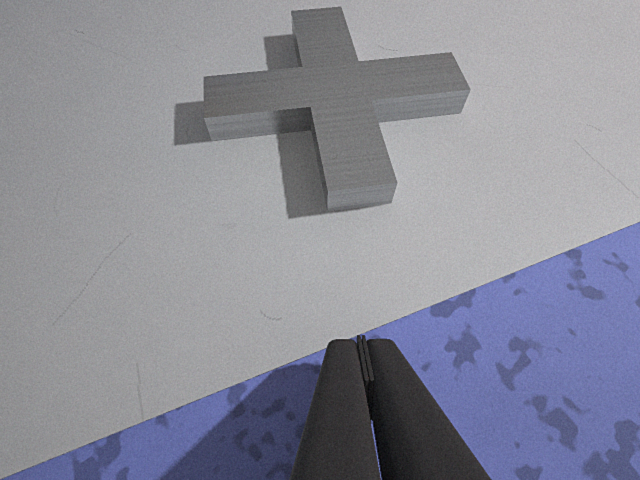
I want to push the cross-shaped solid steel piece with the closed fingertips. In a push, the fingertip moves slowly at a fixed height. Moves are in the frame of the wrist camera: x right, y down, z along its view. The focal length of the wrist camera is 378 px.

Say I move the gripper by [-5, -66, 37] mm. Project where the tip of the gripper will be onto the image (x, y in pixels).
[334, 124]

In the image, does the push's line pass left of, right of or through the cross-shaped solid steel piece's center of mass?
Through it

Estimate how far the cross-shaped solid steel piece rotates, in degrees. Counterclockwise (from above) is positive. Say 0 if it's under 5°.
0

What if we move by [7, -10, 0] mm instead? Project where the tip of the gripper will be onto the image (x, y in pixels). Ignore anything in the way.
[387, 314]
